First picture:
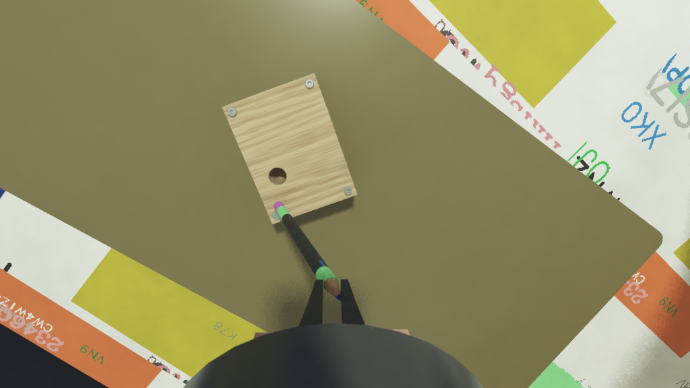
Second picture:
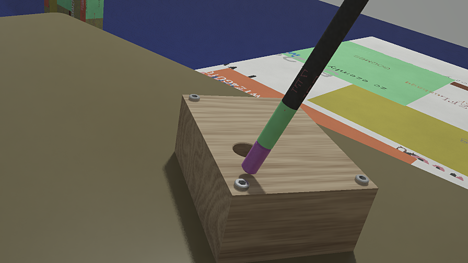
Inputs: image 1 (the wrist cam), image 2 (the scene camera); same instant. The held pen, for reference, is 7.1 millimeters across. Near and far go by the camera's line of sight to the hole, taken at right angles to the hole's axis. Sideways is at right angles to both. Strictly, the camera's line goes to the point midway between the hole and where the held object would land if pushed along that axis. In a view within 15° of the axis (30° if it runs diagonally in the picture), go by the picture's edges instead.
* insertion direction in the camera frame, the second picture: [-0.18, 0.87, 0.46]

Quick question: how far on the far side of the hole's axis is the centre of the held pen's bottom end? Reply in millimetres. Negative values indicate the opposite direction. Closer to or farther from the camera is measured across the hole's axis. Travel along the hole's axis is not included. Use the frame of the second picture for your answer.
-21.2
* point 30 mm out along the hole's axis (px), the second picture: (260, 89)
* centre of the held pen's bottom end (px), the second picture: (247, 170)
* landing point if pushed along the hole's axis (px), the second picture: (246, 175)

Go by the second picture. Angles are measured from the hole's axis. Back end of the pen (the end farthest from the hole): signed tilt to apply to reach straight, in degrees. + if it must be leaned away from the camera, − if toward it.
-3°

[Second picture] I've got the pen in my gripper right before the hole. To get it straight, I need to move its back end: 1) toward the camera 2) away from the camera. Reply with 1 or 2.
1
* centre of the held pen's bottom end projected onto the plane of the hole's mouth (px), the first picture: (278, 204)
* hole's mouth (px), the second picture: (246, 149)
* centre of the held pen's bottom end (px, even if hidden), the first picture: (278, 205)
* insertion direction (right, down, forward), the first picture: [-0.04, -0.26, 0.97]

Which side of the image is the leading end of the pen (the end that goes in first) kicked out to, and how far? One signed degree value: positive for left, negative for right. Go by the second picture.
17°

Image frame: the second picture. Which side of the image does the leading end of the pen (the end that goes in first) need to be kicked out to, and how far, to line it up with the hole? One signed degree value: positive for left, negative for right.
-17°
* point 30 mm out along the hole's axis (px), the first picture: (271, 186)
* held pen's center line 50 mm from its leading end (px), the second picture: (313, 66)
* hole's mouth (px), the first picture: (277, 176)

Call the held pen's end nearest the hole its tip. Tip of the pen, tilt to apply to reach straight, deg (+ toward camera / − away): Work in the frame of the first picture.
10°

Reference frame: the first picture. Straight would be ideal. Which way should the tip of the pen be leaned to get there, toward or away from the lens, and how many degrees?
Toward the lens, 10°
